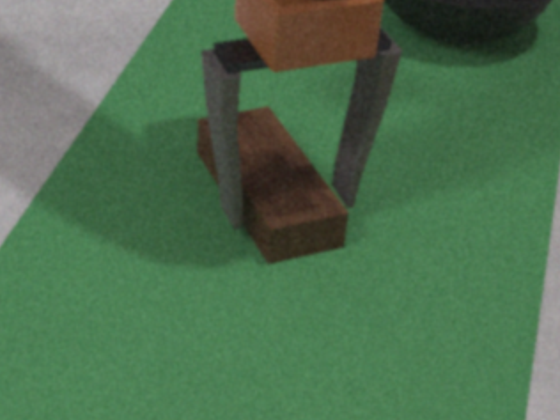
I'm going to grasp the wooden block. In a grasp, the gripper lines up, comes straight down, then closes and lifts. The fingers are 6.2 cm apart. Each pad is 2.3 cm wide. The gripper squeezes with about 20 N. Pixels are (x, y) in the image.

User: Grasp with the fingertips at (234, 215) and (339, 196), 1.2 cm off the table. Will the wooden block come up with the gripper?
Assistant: Yes.
